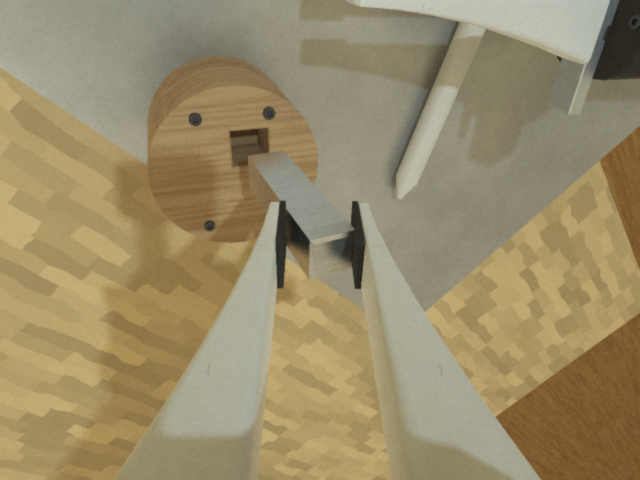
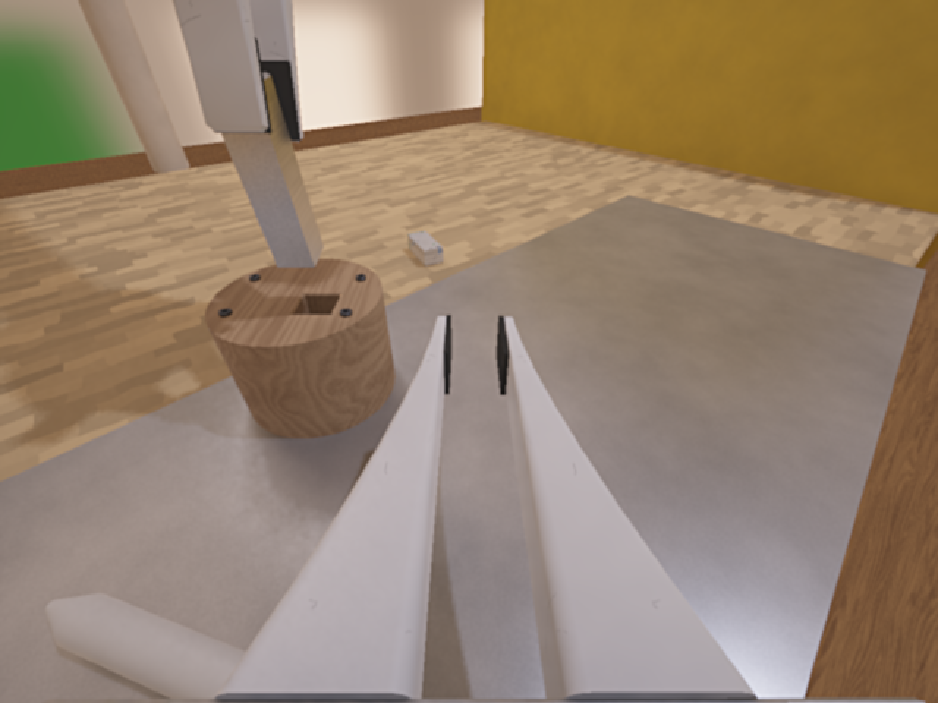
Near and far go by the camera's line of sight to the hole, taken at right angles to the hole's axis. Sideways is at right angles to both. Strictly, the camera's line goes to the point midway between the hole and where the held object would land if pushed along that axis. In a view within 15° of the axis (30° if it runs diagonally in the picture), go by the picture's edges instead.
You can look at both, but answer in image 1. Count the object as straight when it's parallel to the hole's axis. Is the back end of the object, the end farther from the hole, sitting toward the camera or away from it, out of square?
Away from it
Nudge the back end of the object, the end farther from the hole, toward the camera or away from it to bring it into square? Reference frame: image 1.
Toward the camera
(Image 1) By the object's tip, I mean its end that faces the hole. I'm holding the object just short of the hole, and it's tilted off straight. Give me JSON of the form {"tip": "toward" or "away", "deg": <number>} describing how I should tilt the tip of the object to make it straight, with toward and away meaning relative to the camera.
{"tip": "away", "deg": 4}
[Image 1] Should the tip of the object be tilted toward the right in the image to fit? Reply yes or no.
yes
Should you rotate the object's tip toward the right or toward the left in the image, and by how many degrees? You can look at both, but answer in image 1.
Toward the right, 6°
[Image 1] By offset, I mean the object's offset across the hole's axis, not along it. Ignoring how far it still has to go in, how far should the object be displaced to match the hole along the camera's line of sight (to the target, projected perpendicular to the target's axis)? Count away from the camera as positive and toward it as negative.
-0.7 mm
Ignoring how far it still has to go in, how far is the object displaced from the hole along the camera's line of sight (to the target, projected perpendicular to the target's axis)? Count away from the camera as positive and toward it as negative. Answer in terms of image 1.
+0.7 mm
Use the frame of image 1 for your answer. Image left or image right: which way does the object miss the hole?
Image right
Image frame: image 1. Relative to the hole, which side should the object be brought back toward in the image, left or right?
Left
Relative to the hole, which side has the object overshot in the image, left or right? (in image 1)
Right
